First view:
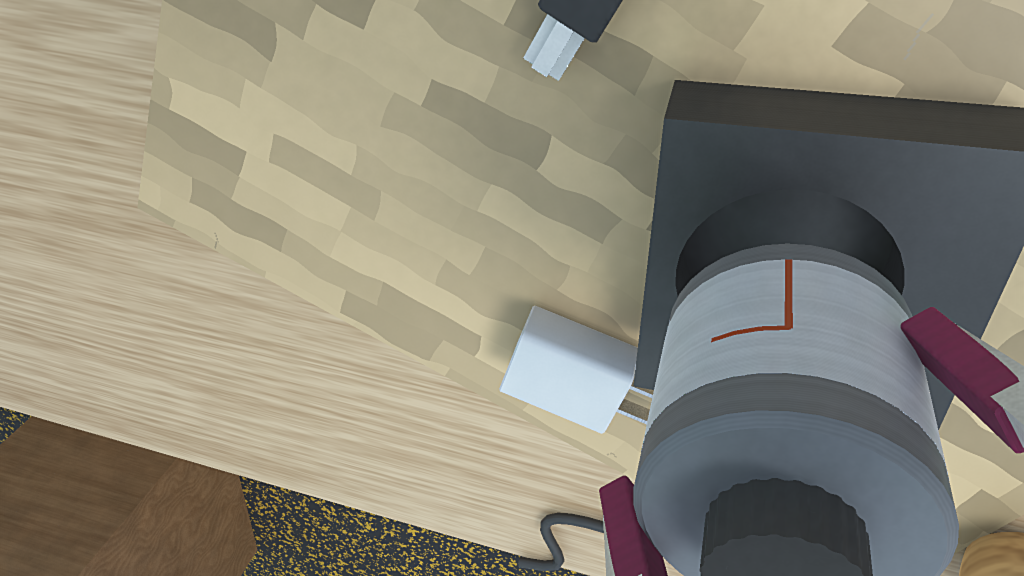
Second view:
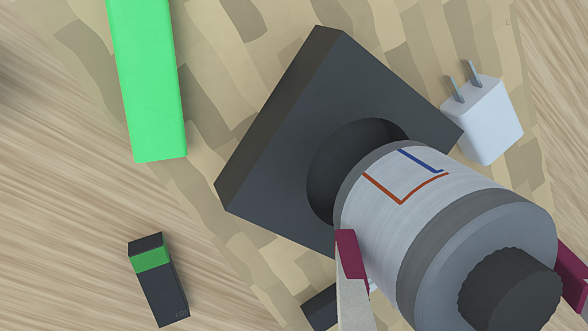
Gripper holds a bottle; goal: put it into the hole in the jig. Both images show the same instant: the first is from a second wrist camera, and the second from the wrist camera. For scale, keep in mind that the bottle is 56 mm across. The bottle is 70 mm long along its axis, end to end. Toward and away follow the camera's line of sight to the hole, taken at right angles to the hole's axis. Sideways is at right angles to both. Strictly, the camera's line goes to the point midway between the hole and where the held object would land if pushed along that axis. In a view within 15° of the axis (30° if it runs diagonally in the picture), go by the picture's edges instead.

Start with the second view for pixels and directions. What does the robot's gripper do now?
It's lined up and straight, so slide it straight in.
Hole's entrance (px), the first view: (784, 285)
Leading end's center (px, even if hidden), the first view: (785, 337)
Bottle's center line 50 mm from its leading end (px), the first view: (784, 496)
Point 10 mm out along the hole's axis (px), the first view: (785, 306)
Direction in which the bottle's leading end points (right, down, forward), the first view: [0.30, -0.56, 0.78]
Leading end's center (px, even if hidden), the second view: (389, 200)
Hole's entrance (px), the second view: (362, 176)
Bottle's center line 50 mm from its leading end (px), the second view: (474, 269)
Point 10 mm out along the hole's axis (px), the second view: (372, 184)
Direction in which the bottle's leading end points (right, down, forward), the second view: [-0.36, -0.38, 0.85]
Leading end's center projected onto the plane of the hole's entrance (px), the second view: (362, 177)
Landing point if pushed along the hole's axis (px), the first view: (783, 282)
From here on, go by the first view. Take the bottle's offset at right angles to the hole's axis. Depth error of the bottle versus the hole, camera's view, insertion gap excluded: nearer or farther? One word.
nearer
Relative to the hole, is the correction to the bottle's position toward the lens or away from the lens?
Away from the lens
